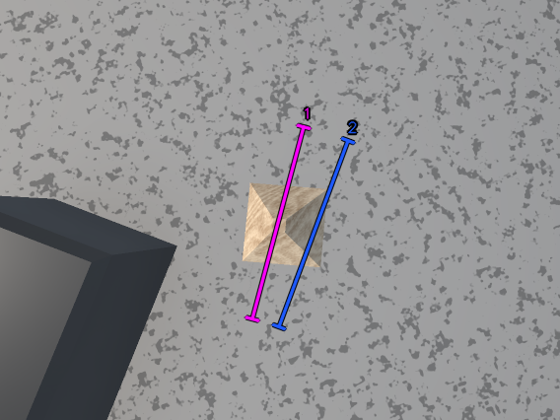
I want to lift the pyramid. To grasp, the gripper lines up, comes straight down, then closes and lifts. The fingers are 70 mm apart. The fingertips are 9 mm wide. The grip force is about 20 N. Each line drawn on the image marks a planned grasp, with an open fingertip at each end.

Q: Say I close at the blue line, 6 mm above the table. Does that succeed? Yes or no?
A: No
